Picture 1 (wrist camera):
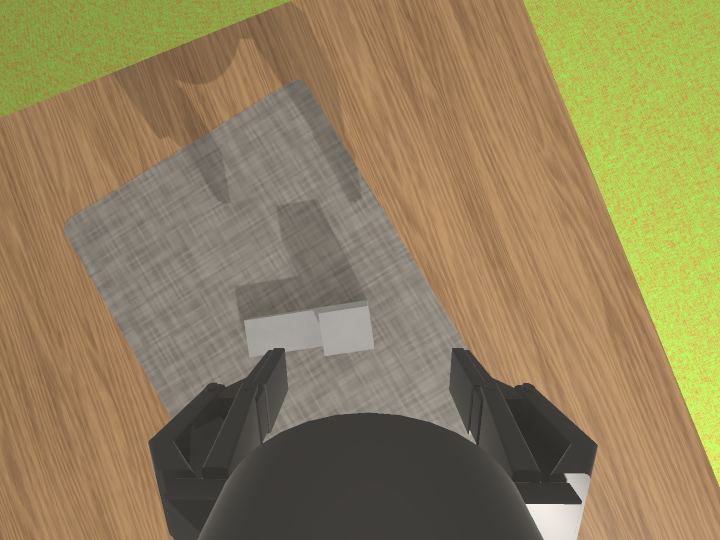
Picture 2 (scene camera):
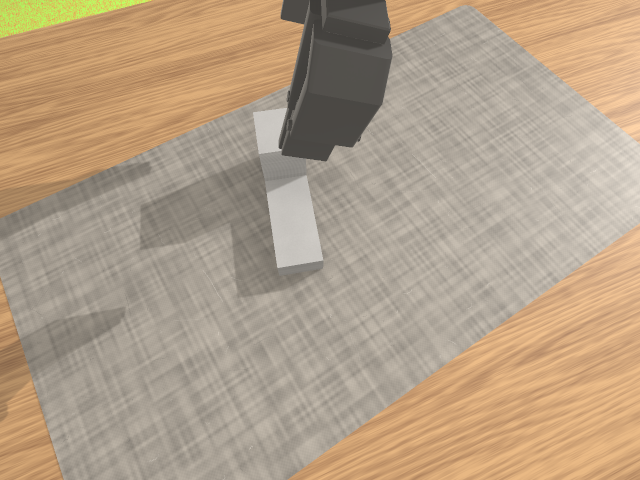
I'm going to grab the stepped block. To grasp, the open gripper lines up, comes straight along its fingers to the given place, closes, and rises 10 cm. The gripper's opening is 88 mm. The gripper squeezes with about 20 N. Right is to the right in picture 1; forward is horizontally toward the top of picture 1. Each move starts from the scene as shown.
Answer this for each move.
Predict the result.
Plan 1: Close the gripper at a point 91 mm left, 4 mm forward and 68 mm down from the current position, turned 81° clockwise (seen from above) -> A finger hits the table on the way in.
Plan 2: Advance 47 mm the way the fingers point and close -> It's held firmly, and lifts cleanly.
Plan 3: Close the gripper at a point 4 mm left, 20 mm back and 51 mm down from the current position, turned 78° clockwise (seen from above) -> A finger hits the stepped block on the way in.
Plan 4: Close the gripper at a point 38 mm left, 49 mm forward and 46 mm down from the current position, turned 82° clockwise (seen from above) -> A finger hits the stepped block on the way in.
